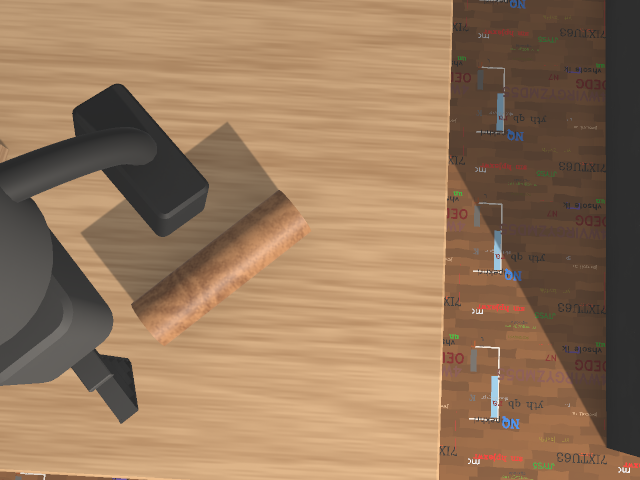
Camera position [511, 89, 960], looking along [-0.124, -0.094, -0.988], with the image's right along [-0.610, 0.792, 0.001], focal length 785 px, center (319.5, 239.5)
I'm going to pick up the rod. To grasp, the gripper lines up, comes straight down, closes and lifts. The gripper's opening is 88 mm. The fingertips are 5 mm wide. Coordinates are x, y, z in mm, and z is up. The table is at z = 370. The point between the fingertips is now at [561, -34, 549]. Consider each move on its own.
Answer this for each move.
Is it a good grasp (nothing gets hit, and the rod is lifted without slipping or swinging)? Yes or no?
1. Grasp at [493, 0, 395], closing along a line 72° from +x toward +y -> Yes
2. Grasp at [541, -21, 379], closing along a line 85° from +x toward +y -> Yes
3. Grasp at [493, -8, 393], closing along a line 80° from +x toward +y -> Yes
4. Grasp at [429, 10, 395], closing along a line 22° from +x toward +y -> No
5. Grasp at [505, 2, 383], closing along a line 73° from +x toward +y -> Yes
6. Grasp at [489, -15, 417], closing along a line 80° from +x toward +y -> No
